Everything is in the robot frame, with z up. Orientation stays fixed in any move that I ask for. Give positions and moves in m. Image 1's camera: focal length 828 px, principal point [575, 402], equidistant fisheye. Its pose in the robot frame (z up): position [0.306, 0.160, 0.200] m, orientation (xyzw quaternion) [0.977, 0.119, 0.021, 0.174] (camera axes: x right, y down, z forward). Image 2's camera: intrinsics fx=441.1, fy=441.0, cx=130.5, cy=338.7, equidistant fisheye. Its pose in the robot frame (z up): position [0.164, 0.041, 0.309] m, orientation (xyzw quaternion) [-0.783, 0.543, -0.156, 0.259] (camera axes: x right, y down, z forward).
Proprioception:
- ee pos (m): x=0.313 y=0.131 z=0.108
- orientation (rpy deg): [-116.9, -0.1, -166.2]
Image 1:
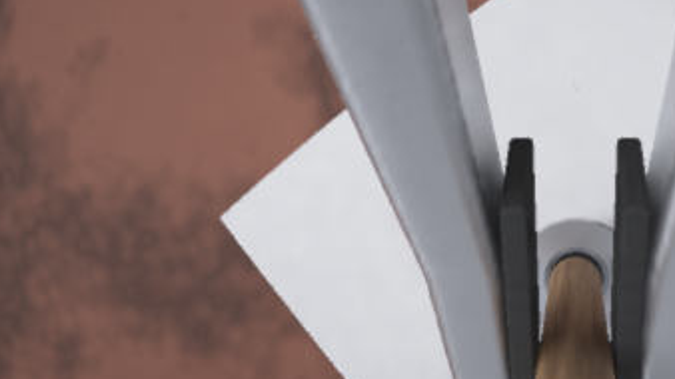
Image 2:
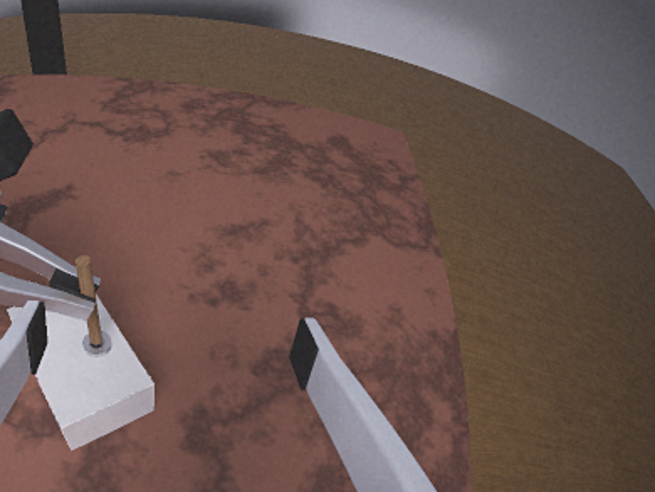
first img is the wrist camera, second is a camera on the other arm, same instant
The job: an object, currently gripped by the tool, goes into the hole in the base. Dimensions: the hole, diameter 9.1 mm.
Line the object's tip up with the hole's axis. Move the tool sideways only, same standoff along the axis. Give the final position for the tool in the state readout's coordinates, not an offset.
x=0.313 y=0.131 z=0.108
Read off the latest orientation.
[-116.9, -0.1, -166.2]
